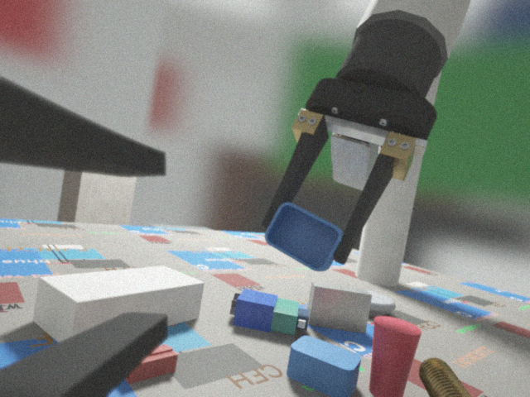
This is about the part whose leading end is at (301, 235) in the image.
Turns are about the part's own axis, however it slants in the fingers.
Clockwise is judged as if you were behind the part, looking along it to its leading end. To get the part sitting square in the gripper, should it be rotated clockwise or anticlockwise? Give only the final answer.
clockwise
